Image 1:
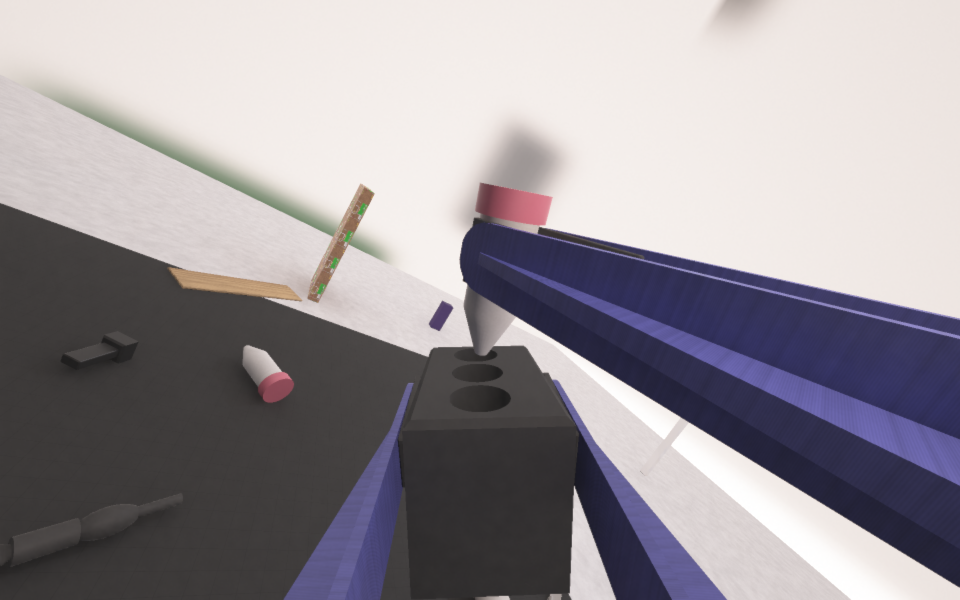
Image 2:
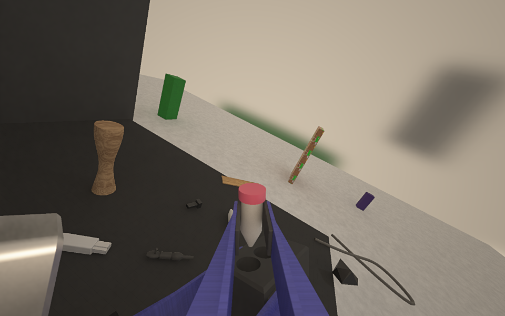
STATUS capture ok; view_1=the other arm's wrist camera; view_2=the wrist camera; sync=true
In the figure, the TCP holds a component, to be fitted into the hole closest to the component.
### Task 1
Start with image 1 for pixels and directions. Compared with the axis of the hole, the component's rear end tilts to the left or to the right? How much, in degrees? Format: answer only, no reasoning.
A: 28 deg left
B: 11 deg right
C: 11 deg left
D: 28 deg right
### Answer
B
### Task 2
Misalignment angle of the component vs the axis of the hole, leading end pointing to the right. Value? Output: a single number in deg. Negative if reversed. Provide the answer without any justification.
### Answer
-11
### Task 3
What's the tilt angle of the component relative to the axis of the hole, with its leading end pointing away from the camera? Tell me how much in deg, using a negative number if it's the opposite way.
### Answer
11
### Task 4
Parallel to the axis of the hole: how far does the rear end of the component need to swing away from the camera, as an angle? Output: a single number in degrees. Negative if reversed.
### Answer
11
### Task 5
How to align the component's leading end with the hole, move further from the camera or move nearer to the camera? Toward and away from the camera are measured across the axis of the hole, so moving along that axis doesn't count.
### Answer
Nearer
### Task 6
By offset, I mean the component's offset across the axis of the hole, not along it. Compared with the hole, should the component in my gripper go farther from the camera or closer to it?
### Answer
It should go closer to the camera.
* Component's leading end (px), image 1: [480, 352]
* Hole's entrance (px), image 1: [479, 397]
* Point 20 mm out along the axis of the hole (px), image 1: [479, 339]
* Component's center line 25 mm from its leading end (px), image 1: [496, 281]
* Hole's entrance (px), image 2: [248, 263]
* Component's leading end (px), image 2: [250, 245]
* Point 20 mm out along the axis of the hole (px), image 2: [248, 239]
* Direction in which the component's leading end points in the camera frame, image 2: [-0.03, 0.96, 0.29]
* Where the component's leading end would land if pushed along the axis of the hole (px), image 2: [250, 262]
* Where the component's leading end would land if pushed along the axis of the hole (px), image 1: [481, 394]
